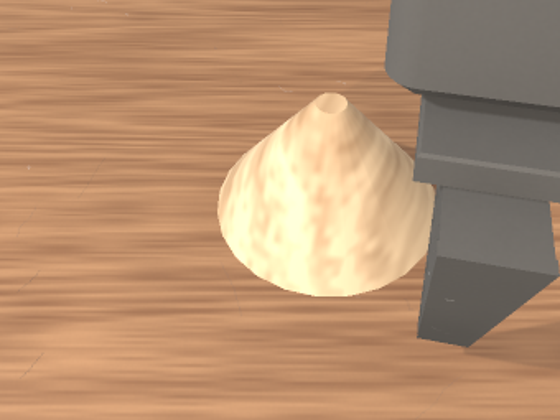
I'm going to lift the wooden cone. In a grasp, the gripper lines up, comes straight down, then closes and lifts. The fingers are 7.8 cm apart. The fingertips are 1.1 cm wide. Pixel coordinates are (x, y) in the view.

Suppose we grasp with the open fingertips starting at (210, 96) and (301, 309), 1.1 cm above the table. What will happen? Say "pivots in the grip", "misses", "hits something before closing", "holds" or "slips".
slips
